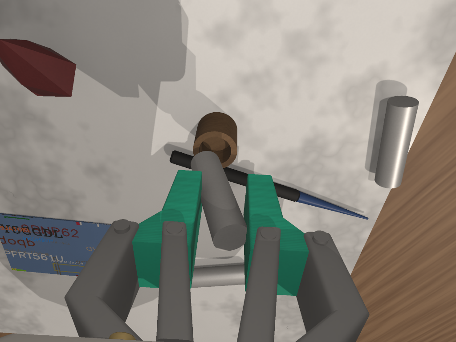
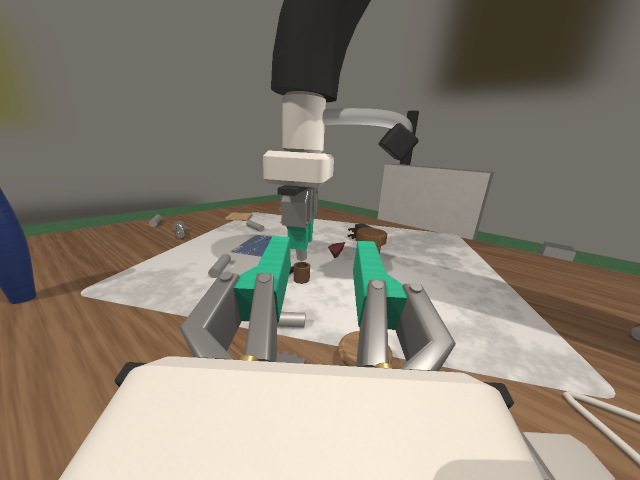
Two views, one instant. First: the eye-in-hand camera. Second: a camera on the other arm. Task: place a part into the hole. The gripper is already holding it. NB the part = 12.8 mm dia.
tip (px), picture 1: [205, 163]
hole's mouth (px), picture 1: [215, 151]
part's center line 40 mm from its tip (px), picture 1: [227, 228]
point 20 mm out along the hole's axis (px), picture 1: [212, 176]
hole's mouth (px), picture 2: [301, 265]
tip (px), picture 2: [301, 257]
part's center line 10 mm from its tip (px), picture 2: [301, 251]
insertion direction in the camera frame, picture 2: [-0.06, 0.94, 0.33]
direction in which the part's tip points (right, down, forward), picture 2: [0.00, 0.82, 0.57]
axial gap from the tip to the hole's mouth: 8.4 mm
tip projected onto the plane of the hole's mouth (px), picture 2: [301, 263]
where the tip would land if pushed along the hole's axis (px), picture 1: [206, 153]
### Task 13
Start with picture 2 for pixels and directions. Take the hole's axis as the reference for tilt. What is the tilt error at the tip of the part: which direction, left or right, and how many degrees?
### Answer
Right, 5°
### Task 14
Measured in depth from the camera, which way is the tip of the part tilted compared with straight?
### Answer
Away from the camera
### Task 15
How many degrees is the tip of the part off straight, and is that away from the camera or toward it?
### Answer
15°, away from the camera
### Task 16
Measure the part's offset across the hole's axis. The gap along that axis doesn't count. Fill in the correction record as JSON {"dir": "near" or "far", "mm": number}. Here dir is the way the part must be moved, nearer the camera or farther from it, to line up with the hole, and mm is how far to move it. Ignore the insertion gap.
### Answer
{"dir": "near", "mm": 4.0}
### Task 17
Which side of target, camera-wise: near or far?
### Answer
Far.
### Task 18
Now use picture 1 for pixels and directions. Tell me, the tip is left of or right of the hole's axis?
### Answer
left
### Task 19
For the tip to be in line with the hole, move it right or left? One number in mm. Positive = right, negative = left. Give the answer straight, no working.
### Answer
3.7
